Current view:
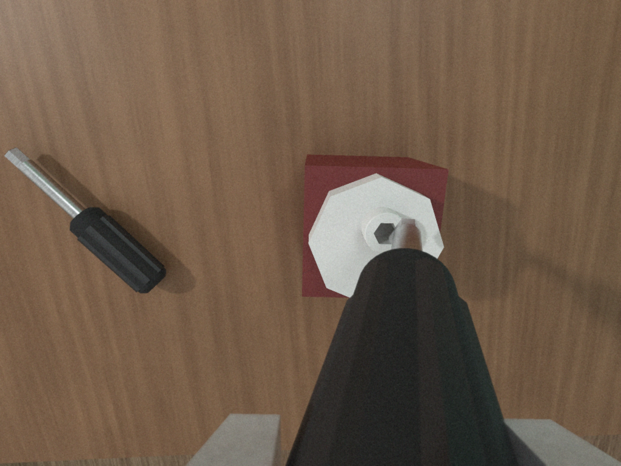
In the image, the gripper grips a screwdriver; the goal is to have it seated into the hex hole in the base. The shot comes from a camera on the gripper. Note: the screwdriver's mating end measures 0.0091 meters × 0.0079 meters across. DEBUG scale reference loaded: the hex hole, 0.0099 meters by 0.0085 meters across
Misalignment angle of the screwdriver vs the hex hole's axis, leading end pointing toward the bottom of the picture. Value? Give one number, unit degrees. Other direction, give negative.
0
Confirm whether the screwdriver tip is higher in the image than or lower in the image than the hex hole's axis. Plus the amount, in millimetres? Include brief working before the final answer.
Leading end at [407, 228], hex hole at [386, 233]
Gap along the axis ≈ 9.3 mm
Pushed straight in, it lands at [401, 222]
Its miss has a component of 11.4 px toward the top of the picture
Scale that way ≈ 2.49 px/mm
Offset = 11.4 / 2.49 = 4.6 mm
Answer: higher, 4.6 mm
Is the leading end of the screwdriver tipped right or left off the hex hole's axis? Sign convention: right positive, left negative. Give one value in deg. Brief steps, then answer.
Leading end at [407, 228]
50 mm back along its center line: [405, 285]
If it were straight, that would be at [463, 288]
The difference has a component of 55.6 px left
At about 4.34 px/mm, that's 55.6 / 4.34 = 12.8 mm
Its tail end leans asin(12.8 / 50) = 15° that way, so its leading end points right
Answer: +15
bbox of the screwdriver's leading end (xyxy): [396, 219, 418, 238]
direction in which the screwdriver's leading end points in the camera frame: [0.26, -0.27, 0.93]
